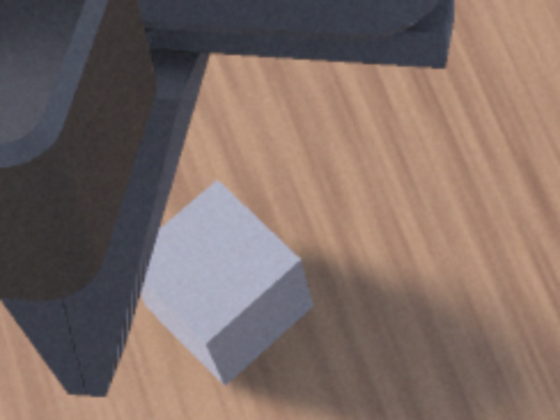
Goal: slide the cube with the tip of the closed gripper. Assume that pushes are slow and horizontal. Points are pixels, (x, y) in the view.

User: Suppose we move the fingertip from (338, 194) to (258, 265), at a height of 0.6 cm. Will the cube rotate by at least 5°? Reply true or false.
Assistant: false
